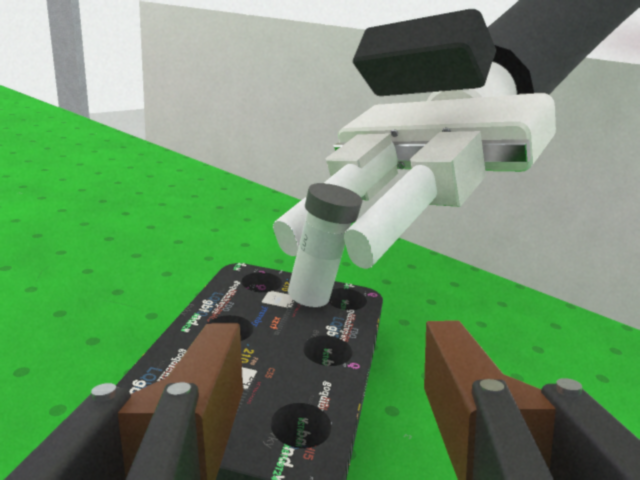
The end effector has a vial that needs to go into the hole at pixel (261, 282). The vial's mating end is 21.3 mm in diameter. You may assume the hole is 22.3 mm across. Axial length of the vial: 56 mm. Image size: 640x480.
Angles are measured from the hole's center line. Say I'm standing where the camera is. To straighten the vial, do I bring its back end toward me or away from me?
Away

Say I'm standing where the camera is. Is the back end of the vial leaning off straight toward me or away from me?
Toward

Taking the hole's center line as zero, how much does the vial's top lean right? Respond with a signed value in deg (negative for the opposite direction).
+8

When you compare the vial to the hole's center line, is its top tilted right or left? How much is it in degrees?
8° right

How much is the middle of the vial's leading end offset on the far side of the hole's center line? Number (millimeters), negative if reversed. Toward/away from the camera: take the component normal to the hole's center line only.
-21.2

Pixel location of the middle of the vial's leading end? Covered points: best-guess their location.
[308, 296]

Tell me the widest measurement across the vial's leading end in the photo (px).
38

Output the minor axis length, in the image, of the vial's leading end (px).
20

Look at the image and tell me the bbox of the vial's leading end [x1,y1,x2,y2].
[289, 285, 326, 307]

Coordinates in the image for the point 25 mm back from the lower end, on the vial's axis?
[319, 253]

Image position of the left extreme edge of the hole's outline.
[241, 280]

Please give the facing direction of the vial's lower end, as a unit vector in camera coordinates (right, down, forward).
[-0.23, 0.87, 0.43]

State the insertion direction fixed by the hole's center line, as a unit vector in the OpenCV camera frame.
[-0.10, 0.91, 0.41]

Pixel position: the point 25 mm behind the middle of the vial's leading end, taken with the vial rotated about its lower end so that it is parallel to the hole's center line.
[312, 251]

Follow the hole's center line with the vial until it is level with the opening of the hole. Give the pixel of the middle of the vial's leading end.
[307, 305]
